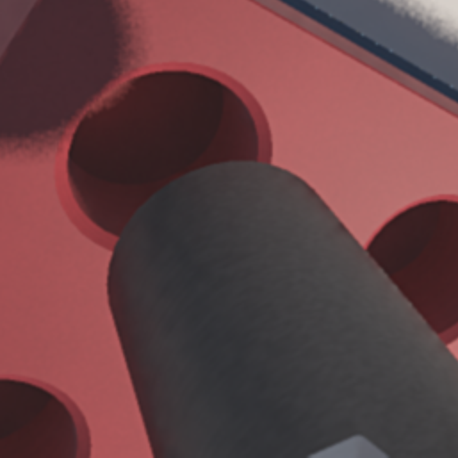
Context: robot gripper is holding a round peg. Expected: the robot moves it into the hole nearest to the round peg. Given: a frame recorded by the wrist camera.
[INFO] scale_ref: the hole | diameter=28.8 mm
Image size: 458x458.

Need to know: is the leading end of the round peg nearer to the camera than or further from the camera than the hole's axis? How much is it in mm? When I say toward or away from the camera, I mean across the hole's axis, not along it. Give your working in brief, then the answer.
Tip at [227, 266], hole at [169, 161]
Gap along the axis ≈ 33.8 mm
Pushed straight in, it lands at [177, 171]
Its miss has a component of 12.1 px further from the camera
Scale that way ≈ 5.85 px/mm
Offset = 12.1 / 5.85 = 2.1 mm
Answer: 2.1 mm further
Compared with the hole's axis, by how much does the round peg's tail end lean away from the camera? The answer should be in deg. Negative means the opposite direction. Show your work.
If it were straight, the round peg would be seen about 30° from end-on
It's seen about 31° from end-on
Its tail end leans 31 - 30 = 1° further from the camera, so its tip points nearer to the camera
Answer: 1
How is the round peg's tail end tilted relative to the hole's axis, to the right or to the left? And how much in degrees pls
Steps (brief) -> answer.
Tip at [227, 266]
30 mm back along its center line: [300, 400]
If it were straight, that would be at [297, 398]
The difference has a component of 1.9 px to the right
At about 10.7 px/mm, that's 1.9 / 10.7 = 0.2 mm
Its tail end leans asin(0.2 / 30) = 0° that way
Answer: 0°
